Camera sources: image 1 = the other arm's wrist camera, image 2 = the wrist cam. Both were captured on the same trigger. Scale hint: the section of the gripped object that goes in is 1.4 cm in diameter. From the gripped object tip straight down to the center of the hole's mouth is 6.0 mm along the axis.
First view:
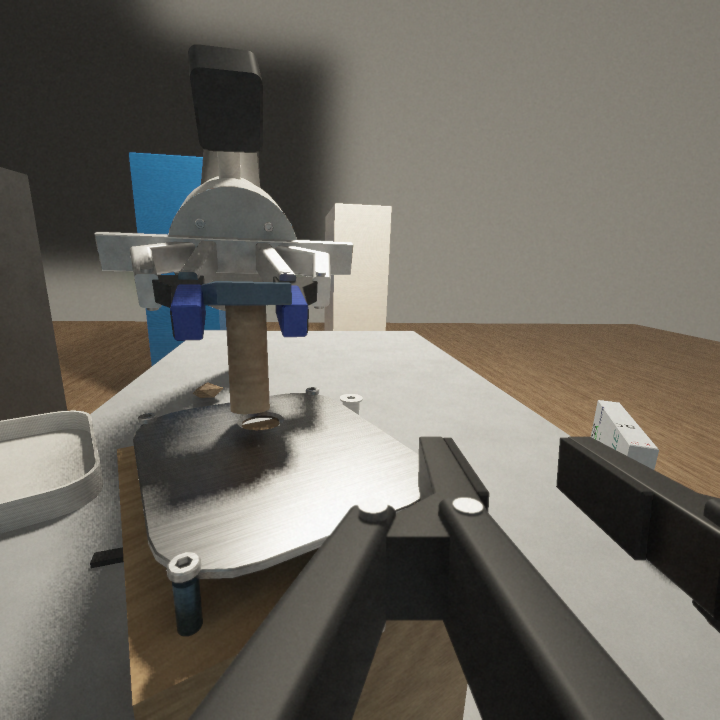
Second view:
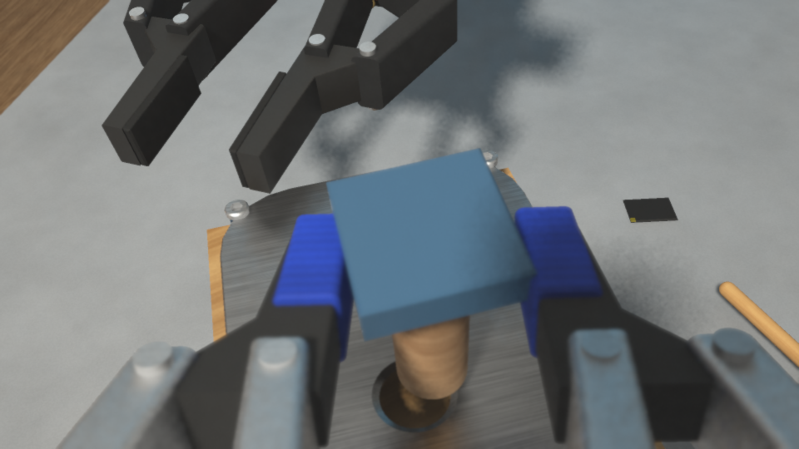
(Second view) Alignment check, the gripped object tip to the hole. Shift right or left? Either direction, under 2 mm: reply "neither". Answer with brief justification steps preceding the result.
Tip at (432, 365), hole at (414, 393)
Gap along the axis ≈ 6.0 mm
Pushed straight in, it lands at (432, 382)
Its miss has a component of 18.7 px right
Scale that way ≈ 4.96 px/mm
Offset = 18.7 / 4.96 = 3.8 mm
Answer: Left
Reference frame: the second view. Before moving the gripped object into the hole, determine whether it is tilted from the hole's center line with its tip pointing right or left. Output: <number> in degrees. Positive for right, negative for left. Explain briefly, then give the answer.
Tip at (432, 365)
30 mm back along its center line: (427, 281)
If it were straight, that would be at (427, 264)
The difference has a component of 1.0 px left
At about 6.09 px/mm, that's 1.0 / 6.09 = 0.2 mm
Its tail end leans asin(0.2 / 30) = 0° that way
Answer: 0
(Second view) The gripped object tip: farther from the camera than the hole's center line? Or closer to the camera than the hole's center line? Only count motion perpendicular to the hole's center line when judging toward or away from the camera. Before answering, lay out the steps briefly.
The second view: tip at (432, 365), hole at (414, 393)
The first view: tip at (250, 409), hole at (260, 420)
Let g be the gap along the axis, d the offset away from the second view's camera, and s the offset to the right in the second view
s ≈ 3.8 mm
In the second view it looks 4.9 mm out along the axis: 0.52 g + 0.85 d - 0.02 s = 4.9
In the first view it looks 4.5 mm out along the axis: 0.92 g - 0.39 d - 0.04 s = 4.5
Solving: g = 6.0 mm, d = 2.2 mm
Answer: Farther
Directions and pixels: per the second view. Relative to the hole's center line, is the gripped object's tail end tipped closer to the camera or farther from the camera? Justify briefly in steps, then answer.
Tip at (432, 365)
30 mm back along its center line: (427, 281)
If it were straight, that would be at (427, 264)
The difference has a component of 16.8 px closer to the camera
At about 4.6 px/mm, that's 16.8 / 4.6 = 3.7 mm
Its tail end leans asin(3.7 / 30) = 7° that way, so its tip points farther from the camera
Answer: Closer
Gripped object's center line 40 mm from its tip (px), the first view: (245, 299)
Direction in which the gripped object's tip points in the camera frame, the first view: [0.01, 0.99, 0.14]
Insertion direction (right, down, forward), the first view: [-0.03, 0.97, 0.26]
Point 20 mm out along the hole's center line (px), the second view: (409, 333)
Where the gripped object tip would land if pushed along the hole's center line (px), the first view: (251, 424)
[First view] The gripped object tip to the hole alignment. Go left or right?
Right
